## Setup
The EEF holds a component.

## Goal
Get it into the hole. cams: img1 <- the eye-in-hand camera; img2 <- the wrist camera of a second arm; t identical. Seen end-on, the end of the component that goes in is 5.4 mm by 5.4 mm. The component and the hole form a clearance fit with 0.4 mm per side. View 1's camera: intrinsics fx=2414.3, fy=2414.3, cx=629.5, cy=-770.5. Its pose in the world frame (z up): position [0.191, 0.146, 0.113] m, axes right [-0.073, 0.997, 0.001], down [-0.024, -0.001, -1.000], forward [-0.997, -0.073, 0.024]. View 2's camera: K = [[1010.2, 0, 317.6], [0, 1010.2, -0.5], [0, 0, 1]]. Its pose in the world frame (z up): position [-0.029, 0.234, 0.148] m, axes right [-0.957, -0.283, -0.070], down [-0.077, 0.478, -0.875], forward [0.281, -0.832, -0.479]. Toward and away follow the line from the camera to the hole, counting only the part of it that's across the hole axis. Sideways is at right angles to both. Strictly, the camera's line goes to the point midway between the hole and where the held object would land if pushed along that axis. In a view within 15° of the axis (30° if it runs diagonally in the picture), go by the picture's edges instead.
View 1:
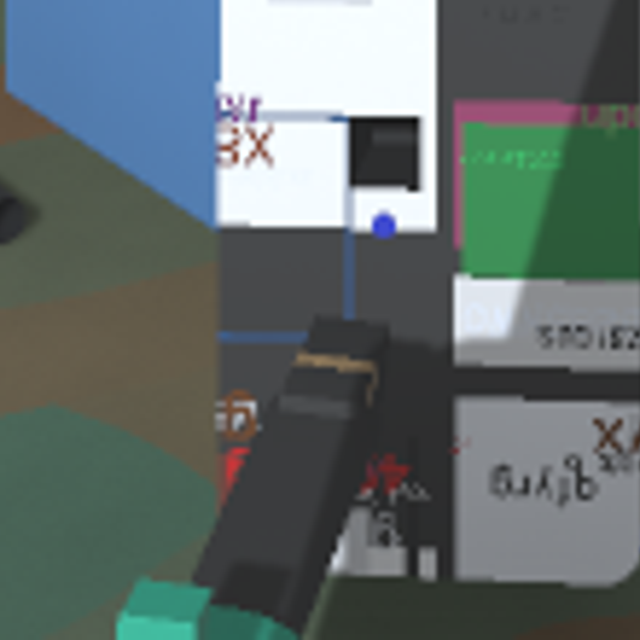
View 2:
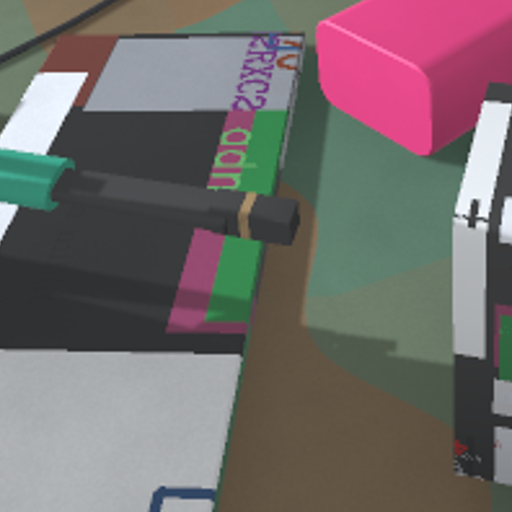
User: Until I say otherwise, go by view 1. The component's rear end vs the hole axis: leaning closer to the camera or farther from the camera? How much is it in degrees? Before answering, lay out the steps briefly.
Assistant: If it were straight, the component would be seen about 26° from end-on
It's seen about 23° from end-on
Its rear end leans 26 - 23 = 3° closer to the camera, so its tip points farther from the camera
Final answer: 3° closer
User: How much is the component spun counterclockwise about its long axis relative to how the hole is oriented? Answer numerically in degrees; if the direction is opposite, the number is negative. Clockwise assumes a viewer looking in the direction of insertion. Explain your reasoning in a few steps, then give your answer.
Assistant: Across its tip, its midline runs from [313, 352] to [387, 361]
Matched to the hole, that would run from [312, 355] to [387, 357]
So it's rolled about 6° clockwise
Final answer: -6
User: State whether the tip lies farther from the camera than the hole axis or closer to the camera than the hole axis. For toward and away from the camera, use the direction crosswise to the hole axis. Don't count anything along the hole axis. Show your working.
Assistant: View 1: tip at [350, 356], hole at [384, 153]
View 2: tip at [294, 223], hole at [476, 219]
Let g be the gap along the axis, d the offset away from view 1's camera, and s the offset to the right in view 1
s ≈ 4.1 mm
In view 1 it looks 13.1 mm out along the axis: 0.37 g + 0.93 d - 0.02 s = 13.1
In view 2 it looks 29.3 mm out along the axis: 0.99 g - 0.1 d + 0.04 s = 29.3
Solving: g = 29.7 mm, d = 2.4 mm
Final answer: Farther
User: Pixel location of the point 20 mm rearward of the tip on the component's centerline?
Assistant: [298, 481]
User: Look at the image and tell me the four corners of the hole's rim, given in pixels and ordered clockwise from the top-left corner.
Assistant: [348, 115], [421, 117], [420, 190], [348, 188]
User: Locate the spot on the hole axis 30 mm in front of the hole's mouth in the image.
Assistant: [311, 303]
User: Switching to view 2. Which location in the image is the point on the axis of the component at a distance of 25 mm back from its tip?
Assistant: [154, 200]
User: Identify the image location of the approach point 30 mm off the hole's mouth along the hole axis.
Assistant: [295, 194]
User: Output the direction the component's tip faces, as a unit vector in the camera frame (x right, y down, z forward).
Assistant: [0.97, 0.11, -0.24]
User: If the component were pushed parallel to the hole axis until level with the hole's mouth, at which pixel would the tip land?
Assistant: [473, 249]
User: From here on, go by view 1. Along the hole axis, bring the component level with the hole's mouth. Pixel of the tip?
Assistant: [416, 200]
